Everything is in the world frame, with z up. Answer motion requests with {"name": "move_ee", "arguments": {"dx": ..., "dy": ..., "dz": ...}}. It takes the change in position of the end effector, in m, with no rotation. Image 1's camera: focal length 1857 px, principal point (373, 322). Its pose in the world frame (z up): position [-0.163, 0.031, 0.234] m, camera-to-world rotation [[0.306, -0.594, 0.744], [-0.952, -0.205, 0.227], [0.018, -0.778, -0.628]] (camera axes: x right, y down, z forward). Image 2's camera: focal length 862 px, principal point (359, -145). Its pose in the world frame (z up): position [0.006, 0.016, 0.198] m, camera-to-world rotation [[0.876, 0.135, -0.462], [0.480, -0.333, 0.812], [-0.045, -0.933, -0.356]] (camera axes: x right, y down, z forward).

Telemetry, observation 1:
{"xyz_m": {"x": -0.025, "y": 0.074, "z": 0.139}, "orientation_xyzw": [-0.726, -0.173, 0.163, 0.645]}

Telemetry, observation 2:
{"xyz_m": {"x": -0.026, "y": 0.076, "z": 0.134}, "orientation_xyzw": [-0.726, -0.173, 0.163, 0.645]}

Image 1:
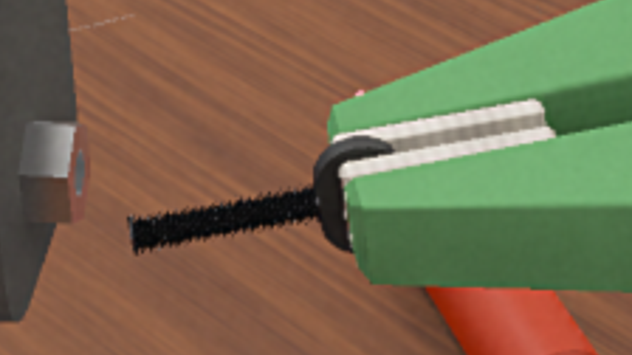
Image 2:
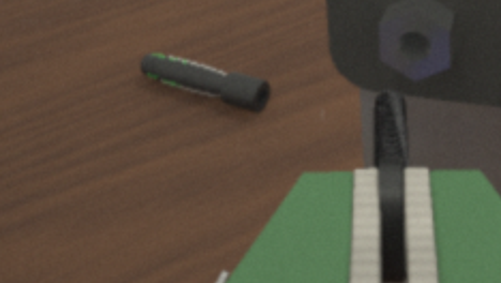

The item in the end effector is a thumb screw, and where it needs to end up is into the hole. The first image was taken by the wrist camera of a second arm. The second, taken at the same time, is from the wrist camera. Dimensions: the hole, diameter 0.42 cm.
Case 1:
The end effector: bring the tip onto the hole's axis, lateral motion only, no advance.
{"name": "move_ee", "arguments": {"dx": 0.002, "dy": 0.001, "dz": 0.005}}
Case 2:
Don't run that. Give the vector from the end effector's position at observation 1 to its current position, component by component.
{"x": -0.001, "y": 0.002, "z": -0.005}
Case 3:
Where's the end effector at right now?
{"x": -0.026, "y": 0.076, "z": 0.134}
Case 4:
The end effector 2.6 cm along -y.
{"name": "move_ee", "arguments": {"dx": 0.000, "dy": -0.026, "dz": 0.000}}
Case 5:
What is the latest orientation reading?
[-0.726, -0.173, 0.163, 0.645]
